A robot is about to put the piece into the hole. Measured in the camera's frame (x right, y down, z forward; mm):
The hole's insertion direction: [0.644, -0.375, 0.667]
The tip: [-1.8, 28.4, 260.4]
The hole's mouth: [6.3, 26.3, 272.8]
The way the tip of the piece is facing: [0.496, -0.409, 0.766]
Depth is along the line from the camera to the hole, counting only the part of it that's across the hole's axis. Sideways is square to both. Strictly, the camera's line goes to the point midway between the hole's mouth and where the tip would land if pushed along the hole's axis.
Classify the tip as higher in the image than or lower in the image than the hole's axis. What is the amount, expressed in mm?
higher, 1.8 mm

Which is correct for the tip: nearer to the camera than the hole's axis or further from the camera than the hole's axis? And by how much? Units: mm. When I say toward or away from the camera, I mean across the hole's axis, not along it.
nearer, 4.1 mm

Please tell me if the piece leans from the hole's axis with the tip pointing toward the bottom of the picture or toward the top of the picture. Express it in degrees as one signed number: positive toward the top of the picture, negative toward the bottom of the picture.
6.9

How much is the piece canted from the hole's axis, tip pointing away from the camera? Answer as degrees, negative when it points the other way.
7.8
